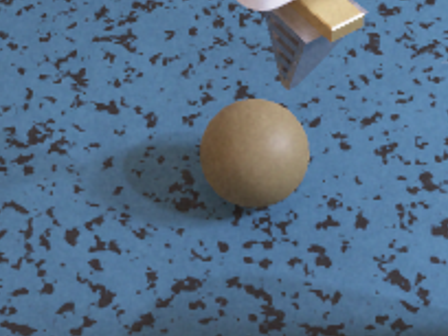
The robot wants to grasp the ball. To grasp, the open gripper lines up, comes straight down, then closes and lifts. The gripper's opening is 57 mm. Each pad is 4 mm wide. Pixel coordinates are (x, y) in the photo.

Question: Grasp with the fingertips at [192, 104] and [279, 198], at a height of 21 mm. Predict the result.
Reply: It's held firmly, and lifts cleanly.
